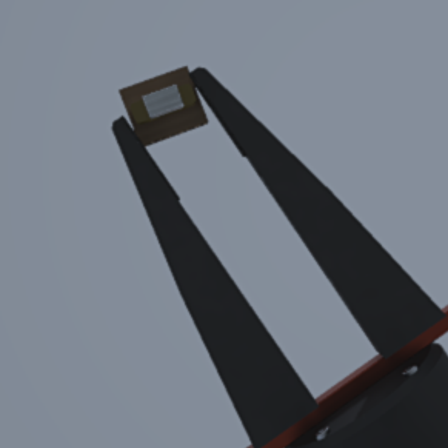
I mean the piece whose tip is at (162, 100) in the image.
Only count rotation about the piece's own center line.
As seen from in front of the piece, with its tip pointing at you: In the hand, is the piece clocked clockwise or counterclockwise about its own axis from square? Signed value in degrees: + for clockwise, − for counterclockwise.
13
